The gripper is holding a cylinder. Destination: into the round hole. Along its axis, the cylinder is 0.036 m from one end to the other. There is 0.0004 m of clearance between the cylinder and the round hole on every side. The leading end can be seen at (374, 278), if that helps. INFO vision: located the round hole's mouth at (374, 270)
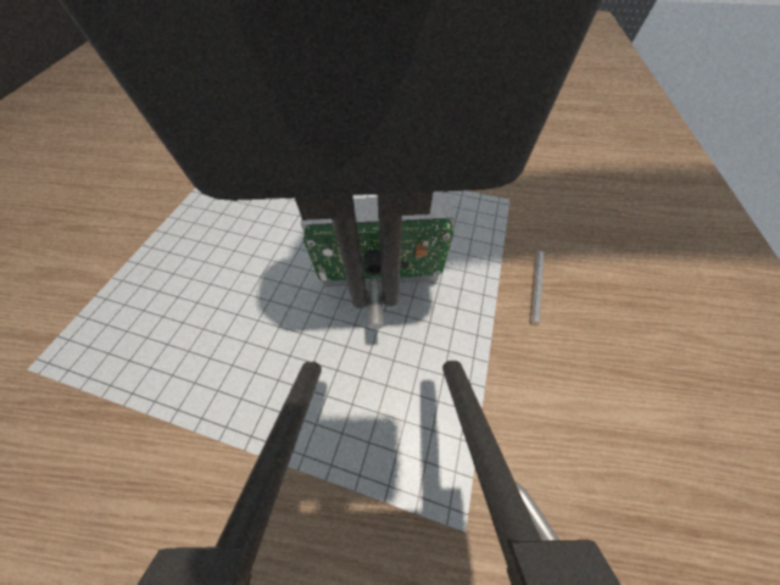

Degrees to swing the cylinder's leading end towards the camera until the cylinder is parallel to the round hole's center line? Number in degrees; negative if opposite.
0
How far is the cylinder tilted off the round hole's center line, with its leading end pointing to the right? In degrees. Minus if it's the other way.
0
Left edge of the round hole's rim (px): (366, 270)
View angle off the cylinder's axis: 57°
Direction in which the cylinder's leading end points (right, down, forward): [-0.05, -0.87, 0.50]
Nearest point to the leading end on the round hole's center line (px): (374, 278)
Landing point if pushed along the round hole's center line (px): (374, 270)
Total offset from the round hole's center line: 0 mm
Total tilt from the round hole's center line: 0°
